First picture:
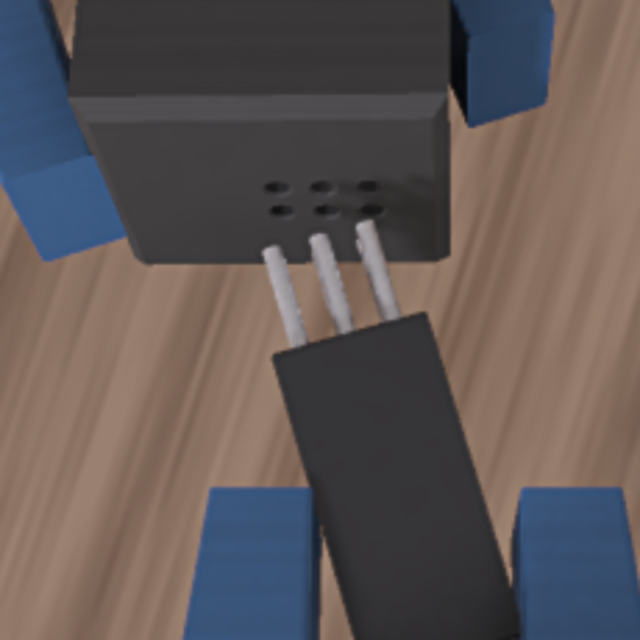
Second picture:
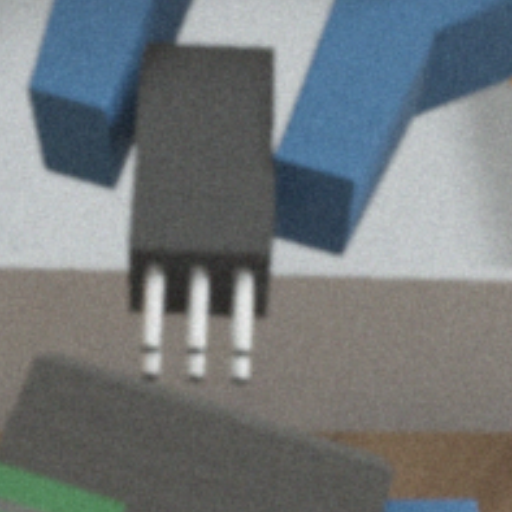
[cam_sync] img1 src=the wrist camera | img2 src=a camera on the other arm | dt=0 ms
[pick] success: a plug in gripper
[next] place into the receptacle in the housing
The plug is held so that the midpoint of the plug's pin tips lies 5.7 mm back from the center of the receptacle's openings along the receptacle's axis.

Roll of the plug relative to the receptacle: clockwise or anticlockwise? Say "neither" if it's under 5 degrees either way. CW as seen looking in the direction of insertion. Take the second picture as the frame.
neither

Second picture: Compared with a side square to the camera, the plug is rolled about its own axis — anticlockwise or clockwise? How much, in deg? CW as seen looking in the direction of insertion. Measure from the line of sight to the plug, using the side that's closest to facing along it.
0 degrees
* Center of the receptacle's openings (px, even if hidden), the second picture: x=170, y=445
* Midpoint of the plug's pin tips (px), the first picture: x=319, y=244
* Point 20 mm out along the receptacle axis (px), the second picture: x=250, y=235
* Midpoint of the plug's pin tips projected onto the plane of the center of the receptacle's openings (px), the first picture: x=320, y=176
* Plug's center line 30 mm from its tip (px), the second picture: x=207, y=93

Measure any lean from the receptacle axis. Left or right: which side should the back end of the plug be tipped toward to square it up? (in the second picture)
Right
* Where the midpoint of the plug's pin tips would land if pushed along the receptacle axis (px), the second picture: x=171, y=428
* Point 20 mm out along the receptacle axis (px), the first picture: x=319, y=442

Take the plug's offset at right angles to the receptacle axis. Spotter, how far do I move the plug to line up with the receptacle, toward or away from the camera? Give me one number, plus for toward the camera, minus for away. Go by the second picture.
-3.5 mm

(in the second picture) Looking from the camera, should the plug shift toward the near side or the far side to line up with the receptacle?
Far side
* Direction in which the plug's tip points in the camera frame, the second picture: [-0.03, 0.86, -0.51]

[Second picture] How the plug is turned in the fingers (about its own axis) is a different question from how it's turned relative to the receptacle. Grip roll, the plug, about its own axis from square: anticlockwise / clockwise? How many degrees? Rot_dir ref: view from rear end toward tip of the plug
Clockwise, 2 degrees
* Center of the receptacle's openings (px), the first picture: x=325, y=200
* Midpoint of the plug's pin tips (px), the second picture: x=195, y=364

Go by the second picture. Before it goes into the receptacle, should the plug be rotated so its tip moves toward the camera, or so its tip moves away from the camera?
It should be rotated so its tip moves away from the camera.

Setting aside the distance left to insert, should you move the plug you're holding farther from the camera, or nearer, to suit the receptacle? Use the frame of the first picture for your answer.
Farther
